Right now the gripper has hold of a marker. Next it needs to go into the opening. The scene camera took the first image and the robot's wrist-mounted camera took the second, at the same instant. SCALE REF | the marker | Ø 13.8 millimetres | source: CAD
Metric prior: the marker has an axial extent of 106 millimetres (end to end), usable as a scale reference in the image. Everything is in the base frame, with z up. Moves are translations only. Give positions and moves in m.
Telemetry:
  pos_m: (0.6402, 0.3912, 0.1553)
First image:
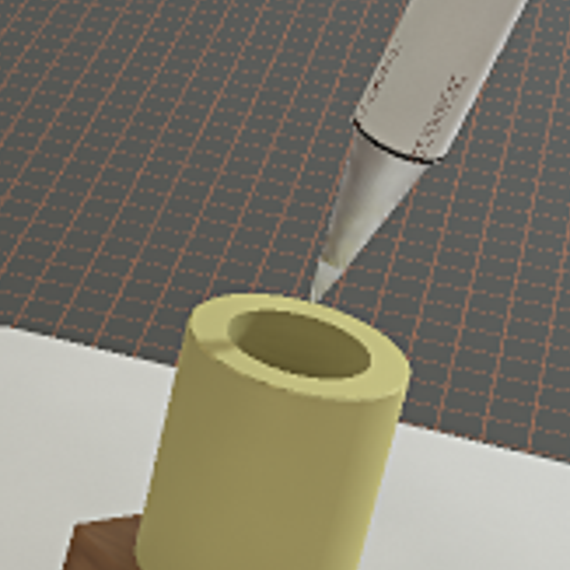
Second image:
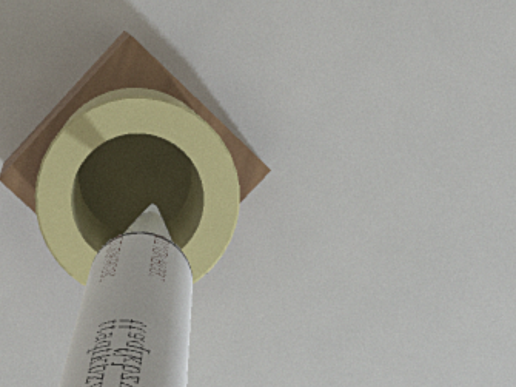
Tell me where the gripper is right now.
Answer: (0.6402, 0.3912, 0.1553)

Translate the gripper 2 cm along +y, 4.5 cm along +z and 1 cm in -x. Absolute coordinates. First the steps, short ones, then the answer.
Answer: Now at (0.6402, 0.3912, 0.1553)
Move by (-0.0100, 0.0200, 0.0450)
x: 0.6402 - 0.0100 = 0.6302
y: 0.3912 + 0.0200 = 0.4112
z: 0.1553 + 0.0450 = 0.2003
Final answer: (0.6302, 0.4112, 0.2003)
